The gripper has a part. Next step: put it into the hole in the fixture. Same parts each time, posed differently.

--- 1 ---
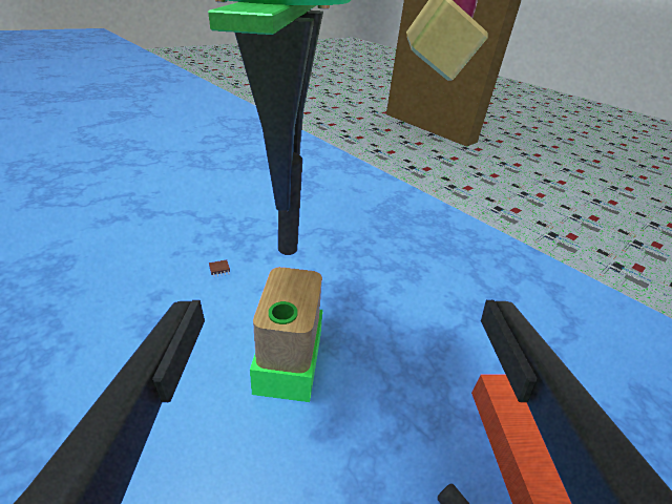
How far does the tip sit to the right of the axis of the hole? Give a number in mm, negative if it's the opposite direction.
2.9
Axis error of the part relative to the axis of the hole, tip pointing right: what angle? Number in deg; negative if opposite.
-1
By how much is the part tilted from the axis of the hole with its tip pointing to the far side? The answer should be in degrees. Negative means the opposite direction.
7
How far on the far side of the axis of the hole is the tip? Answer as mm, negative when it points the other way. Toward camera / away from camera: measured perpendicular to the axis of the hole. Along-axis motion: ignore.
34.6
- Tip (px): (287, 249)
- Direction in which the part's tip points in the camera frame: [-0.11, 0.72, 0.69]

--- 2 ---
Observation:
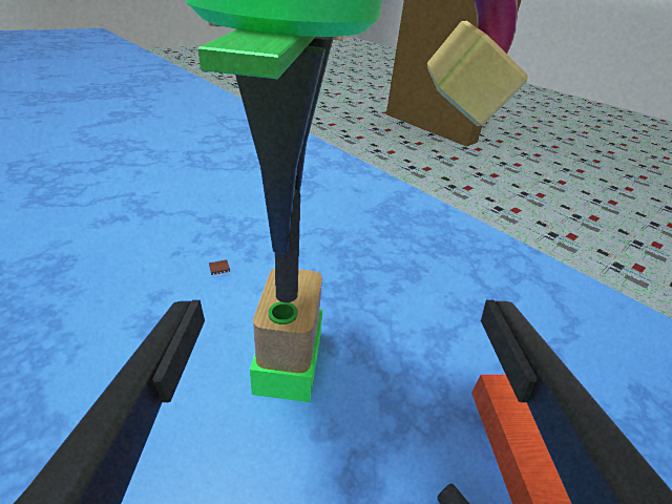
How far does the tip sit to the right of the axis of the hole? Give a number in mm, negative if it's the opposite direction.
2.3
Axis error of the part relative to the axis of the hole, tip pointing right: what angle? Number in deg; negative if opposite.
0
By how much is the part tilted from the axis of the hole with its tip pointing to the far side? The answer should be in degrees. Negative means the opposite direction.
1
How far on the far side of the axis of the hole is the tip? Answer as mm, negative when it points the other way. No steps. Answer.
-6.6
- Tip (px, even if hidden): (286, 296)
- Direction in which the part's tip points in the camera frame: [-0.08, 0.79, 0.61]

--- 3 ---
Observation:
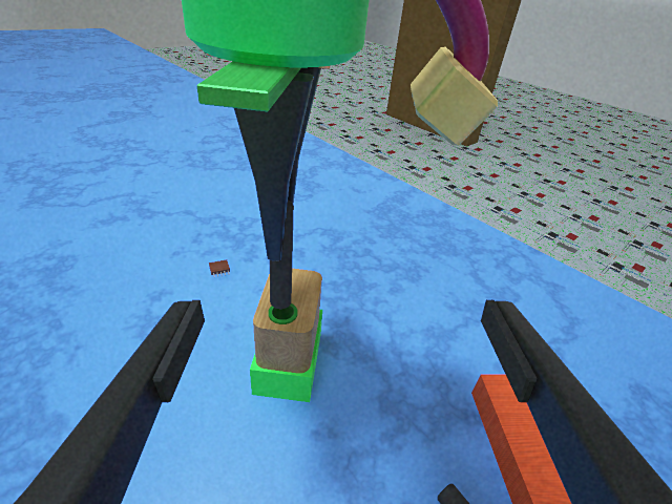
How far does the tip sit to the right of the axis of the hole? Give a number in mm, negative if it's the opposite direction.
-1.5
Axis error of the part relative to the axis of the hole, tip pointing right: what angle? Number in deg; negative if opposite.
0
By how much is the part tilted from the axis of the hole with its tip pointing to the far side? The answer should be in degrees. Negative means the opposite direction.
-2
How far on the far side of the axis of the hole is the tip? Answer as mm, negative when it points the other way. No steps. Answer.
-0.5
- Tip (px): (280, 302)
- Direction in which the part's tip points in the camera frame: [-0.08, 0.82, 0.57]

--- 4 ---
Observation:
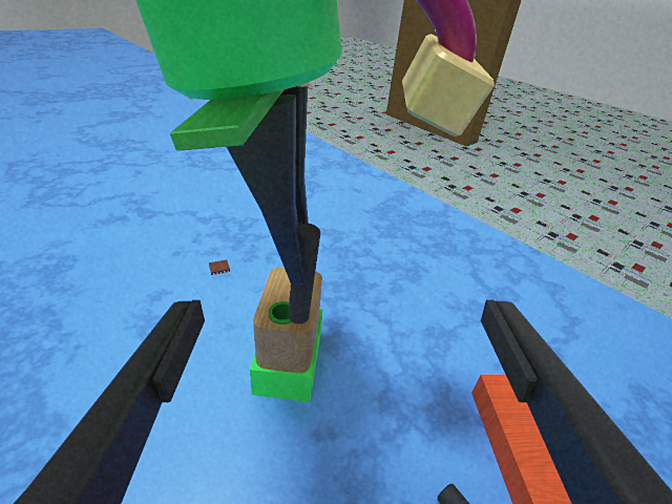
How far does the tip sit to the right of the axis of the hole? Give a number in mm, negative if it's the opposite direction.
10.1
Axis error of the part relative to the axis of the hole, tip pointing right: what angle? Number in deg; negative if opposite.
-3
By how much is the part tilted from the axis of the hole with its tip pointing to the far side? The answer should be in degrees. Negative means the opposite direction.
5
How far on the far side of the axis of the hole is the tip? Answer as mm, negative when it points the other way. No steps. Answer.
-6.0
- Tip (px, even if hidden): (298, 316)
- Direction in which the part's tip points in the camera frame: [-0.13, 0.74, 0.66]

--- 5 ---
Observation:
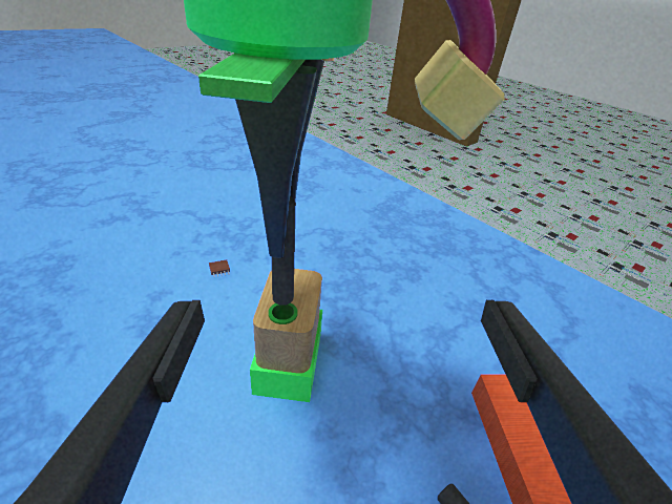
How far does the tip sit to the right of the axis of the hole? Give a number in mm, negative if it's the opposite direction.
0.0
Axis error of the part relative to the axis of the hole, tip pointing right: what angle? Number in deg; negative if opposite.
0
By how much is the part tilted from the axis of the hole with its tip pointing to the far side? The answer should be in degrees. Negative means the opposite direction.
0
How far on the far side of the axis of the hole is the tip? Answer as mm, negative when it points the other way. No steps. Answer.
0.0
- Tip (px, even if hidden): (283, 298)
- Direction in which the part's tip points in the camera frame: [-0.08, 0.80, 0.60]

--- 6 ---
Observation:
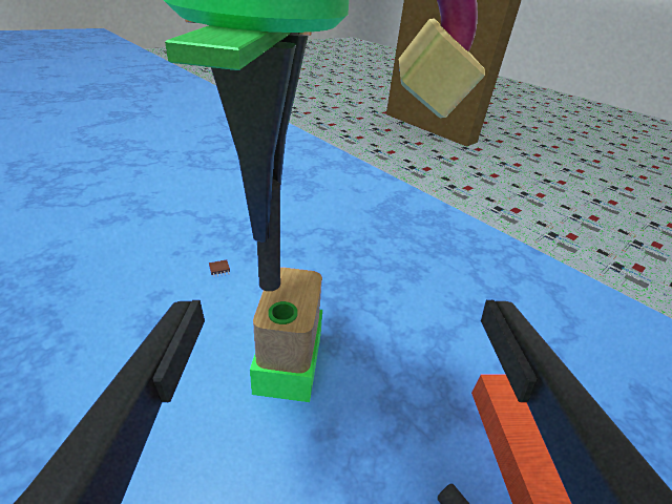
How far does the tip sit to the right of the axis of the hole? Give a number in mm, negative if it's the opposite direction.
-8.2
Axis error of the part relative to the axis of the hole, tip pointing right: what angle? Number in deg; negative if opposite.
0
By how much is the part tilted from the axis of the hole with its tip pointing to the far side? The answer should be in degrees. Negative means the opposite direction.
0
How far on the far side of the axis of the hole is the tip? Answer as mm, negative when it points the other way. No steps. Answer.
5.0
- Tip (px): (269, 285)
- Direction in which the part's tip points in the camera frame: [-0.08, 0.80, 0.60]

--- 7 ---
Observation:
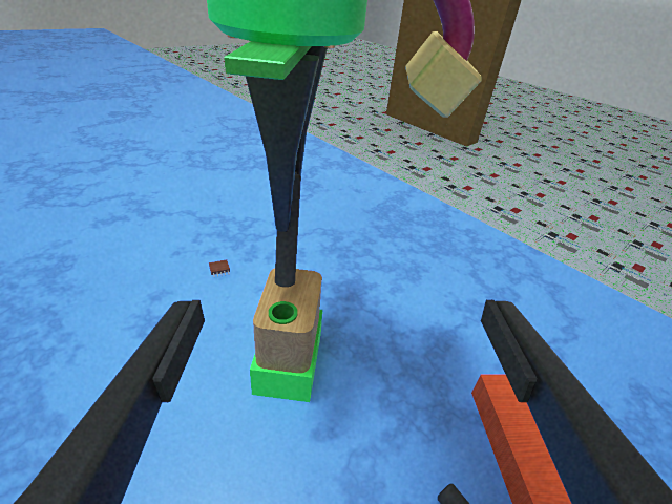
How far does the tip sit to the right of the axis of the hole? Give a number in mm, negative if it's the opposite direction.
1.2
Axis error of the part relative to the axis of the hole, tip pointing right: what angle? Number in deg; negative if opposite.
-2
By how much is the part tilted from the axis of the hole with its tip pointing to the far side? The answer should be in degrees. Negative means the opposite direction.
-18
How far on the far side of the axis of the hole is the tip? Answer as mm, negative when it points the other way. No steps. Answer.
12.9
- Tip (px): (284, 283)
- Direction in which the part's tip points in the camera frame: [-0.09, 0.94, 0.32]

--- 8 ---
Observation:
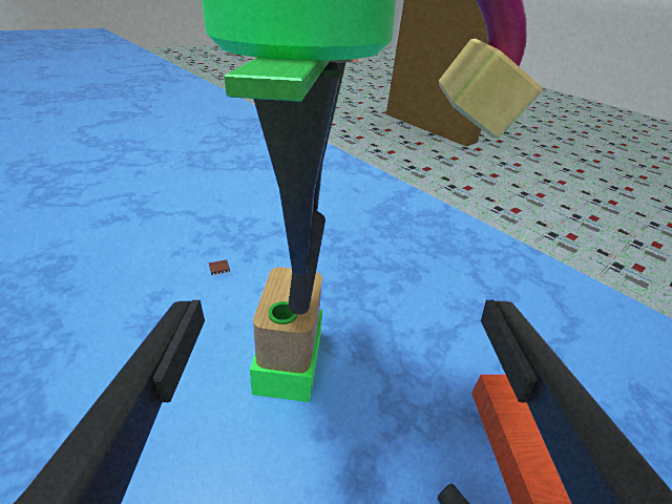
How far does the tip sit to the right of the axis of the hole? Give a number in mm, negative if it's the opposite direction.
9.9
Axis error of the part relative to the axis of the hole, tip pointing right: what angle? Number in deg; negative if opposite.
-4
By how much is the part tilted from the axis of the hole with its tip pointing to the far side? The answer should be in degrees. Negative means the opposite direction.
6
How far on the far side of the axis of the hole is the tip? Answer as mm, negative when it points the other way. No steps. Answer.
-7.5
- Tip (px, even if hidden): (298, 307)
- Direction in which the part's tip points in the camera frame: [-0.16, 0.73, 0.67]
